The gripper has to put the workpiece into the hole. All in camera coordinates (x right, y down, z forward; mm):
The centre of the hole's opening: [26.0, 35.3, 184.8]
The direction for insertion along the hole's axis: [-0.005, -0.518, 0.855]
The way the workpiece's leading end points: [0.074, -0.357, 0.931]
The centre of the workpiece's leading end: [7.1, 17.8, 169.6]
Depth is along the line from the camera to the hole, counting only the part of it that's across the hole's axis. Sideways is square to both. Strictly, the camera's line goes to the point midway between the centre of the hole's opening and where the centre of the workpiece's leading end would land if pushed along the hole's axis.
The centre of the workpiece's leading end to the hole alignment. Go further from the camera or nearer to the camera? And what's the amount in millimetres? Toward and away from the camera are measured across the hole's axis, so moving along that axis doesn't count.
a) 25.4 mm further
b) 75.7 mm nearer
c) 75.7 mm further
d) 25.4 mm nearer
a
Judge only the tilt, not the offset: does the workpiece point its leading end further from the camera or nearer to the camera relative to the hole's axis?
further
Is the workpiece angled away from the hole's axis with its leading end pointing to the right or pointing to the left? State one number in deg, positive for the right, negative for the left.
+3
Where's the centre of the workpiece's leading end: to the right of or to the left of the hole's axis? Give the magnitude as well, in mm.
left, 15.3 mm
